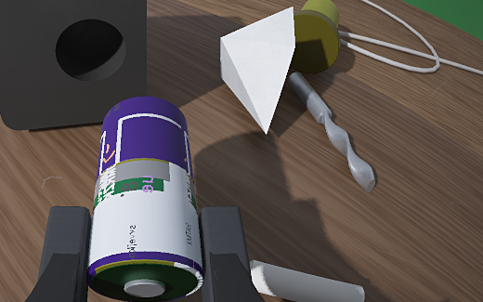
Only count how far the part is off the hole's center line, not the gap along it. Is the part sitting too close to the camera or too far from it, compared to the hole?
Too far
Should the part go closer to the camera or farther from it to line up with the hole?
Closer
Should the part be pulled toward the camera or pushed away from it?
pulled
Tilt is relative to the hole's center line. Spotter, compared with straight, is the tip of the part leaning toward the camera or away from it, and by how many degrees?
Toward the camera, 3°
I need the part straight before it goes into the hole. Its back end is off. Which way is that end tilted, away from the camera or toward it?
Away from the camera.
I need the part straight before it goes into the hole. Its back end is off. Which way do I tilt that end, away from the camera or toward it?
Toward the camera.
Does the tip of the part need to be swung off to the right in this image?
No.
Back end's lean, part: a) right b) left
b
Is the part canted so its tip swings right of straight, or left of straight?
Right
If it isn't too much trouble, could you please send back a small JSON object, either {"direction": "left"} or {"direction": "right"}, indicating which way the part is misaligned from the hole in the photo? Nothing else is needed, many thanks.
{"direction": "right"}
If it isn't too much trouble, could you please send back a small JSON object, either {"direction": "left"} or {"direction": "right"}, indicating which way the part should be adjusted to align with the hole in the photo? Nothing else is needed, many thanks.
{"direction": "left"}
